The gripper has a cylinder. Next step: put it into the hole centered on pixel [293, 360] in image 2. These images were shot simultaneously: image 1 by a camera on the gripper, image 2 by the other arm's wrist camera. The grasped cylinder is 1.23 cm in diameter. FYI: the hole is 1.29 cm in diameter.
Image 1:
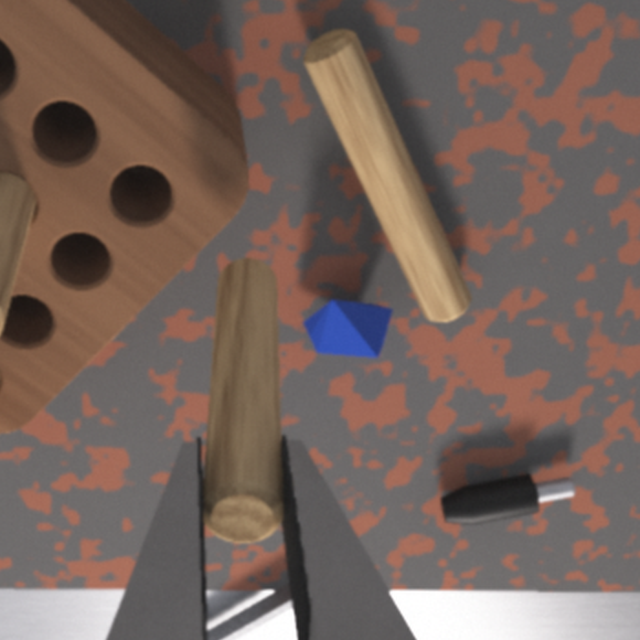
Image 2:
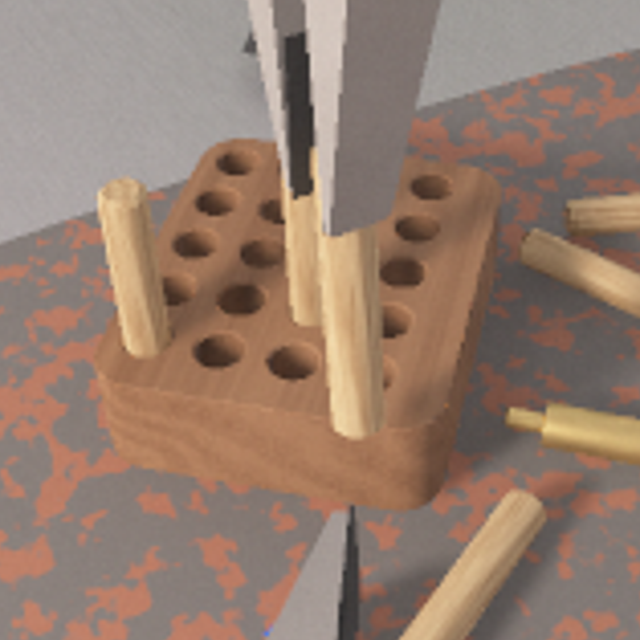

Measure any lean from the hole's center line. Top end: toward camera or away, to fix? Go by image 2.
toward

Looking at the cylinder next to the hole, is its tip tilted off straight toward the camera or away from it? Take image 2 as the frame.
Its tip is tilted off toward the camera.

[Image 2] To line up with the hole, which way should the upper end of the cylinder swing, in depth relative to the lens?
Toward the lens

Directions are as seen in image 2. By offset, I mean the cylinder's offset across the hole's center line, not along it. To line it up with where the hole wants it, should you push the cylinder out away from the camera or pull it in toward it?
Push out

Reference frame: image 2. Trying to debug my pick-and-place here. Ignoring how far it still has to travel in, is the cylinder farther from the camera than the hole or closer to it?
Closer

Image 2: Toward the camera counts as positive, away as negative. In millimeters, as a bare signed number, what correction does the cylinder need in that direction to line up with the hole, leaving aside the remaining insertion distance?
-31.9

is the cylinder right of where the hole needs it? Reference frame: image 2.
yes

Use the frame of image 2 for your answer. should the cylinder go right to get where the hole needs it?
no
